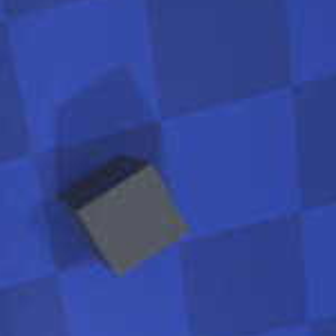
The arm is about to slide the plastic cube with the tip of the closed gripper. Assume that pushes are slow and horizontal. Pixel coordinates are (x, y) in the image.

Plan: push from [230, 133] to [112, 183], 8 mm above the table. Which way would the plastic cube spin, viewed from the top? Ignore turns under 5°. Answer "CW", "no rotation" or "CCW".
CCW
